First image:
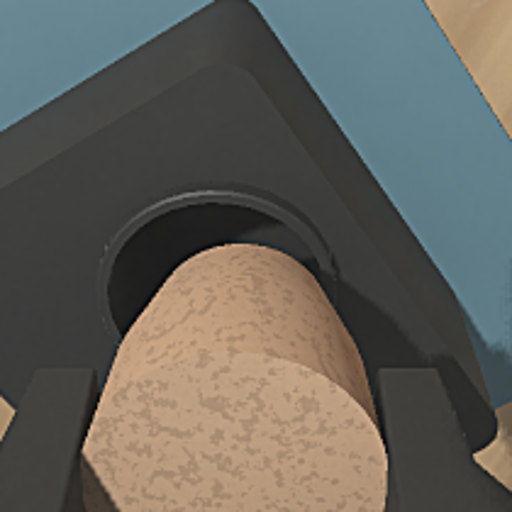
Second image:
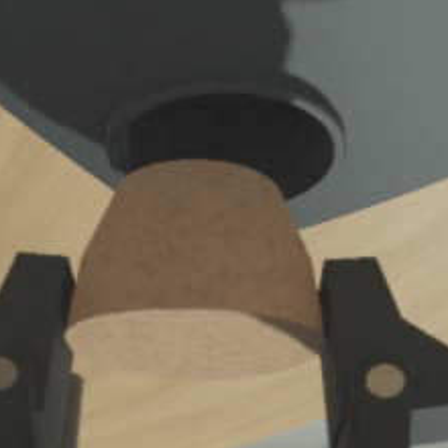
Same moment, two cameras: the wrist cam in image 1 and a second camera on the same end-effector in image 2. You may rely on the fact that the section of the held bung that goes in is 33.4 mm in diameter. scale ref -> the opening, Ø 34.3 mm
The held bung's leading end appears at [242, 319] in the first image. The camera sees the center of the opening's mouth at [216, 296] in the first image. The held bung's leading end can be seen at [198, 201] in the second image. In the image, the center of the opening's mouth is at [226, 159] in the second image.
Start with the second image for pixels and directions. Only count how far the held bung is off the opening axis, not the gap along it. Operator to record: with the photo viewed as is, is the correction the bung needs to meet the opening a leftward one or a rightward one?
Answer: Rightward
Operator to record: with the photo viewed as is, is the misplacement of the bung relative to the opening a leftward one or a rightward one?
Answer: Leftward
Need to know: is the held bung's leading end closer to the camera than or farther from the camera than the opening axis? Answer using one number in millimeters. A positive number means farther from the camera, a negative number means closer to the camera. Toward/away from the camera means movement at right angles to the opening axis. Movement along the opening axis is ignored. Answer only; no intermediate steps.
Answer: 2
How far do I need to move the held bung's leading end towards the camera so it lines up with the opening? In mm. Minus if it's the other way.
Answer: 2
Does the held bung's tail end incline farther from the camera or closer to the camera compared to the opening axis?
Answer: farther
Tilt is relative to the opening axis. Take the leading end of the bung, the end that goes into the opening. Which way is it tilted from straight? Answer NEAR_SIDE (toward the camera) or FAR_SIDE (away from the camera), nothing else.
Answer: NEAR_SIDE
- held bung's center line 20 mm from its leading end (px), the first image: [235, 445]
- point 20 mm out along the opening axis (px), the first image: [206, 413]
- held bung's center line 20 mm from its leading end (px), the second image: [195, 321]
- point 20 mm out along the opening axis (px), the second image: [226, 272]
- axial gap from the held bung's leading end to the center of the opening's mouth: 7 mm
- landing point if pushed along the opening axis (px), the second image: [199, 166]
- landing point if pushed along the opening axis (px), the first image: [243, 285]
